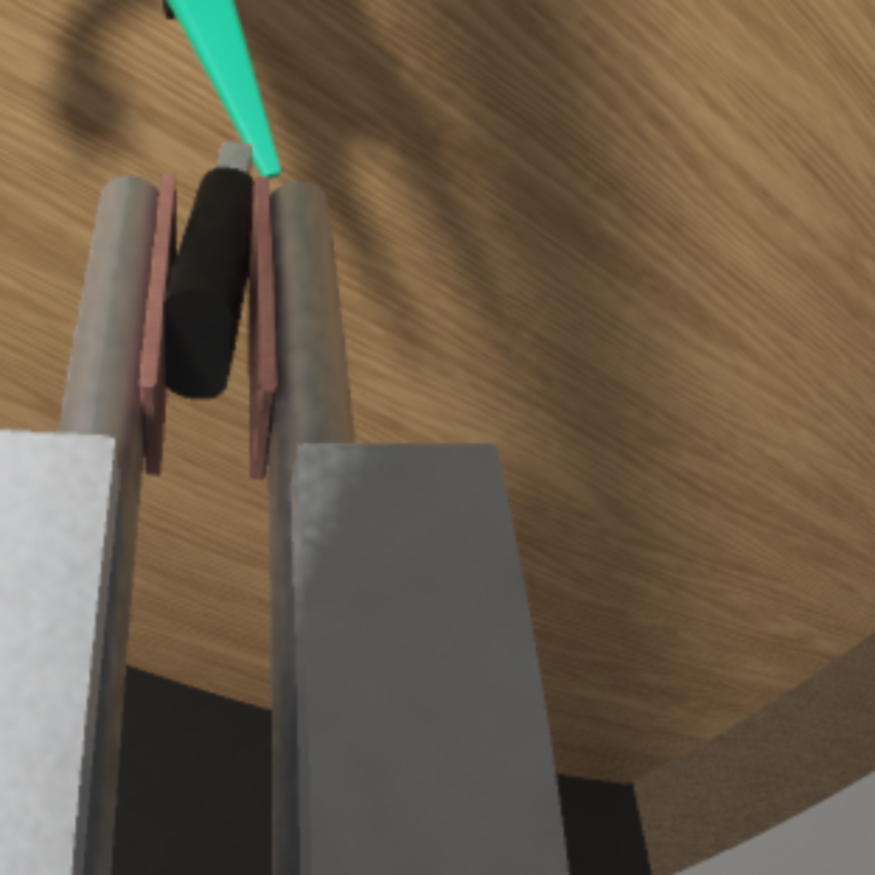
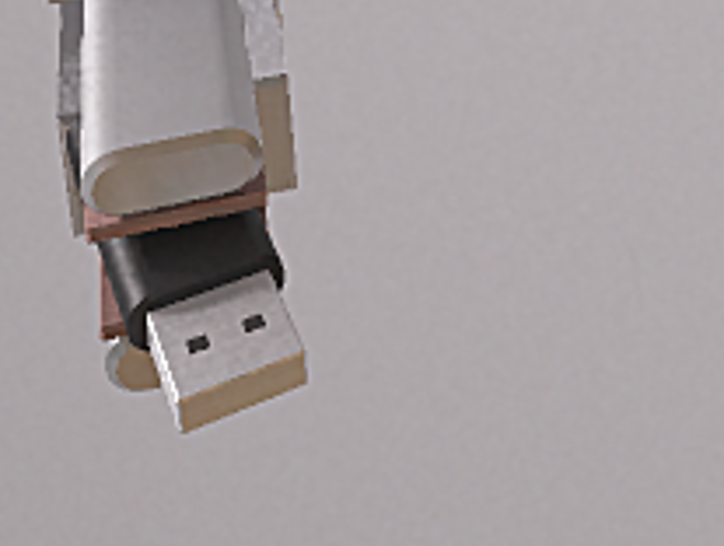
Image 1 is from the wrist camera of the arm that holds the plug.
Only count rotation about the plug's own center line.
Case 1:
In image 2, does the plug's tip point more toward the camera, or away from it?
toward
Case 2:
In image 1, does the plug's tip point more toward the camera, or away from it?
away
